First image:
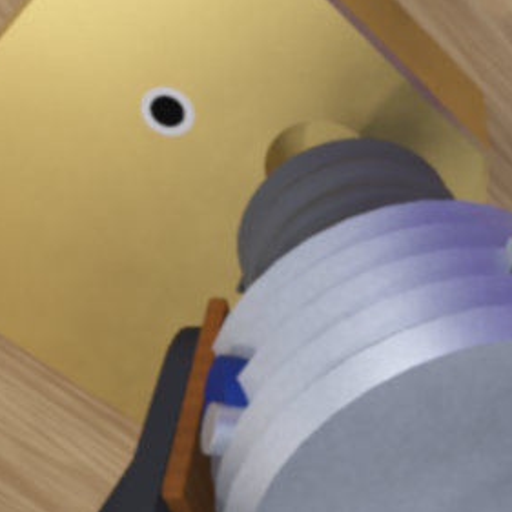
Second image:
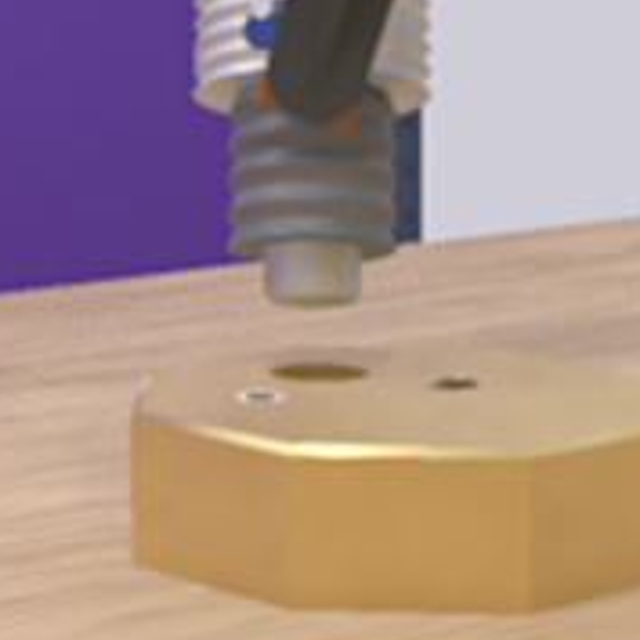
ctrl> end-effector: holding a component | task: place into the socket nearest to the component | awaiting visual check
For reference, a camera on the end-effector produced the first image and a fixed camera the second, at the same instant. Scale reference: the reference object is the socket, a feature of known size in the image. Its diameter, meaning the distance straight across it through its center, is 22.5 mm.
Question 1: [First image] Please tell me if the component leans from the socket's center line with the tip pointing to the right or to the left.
Left
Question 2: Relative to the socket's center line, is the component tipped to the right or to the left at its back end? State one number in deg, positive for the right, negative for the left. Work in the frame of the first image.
18
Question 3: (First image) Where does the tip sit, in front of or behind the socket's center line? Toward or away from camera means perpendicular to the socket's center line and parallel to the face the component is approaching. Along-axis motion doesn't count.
In front
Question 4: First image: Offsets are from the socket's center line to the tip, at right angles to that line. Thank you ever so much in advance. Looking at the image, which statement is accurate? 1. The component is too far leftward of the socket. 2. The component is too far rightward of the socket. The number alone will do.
2
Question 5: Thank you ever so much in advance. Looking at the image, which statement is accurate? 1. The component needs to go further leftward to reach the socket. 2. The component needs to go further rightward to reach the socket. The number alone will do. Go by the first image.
1
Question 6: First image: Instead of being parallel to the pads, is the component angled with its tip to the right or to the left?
Left
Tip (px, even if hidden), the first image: (334, 205)
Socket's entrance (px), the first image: (321, 172)
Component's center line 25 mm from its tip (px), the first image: (368, 282)
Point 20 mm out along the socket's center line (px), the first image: (306, 224)
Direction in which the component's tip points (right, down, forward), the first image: [-0.32, -0.50, 0.80]
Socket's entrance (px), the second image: (318, 372)
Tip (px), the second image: (312, 301)
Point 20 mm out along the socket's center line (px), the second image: (318, 282)
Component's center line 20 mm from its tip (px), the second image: (312, 212)
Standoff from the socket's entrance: 15 mm
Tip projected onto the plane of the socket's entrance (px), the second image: (312, 368)
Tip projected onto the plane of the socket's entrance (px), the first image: (343, 167)
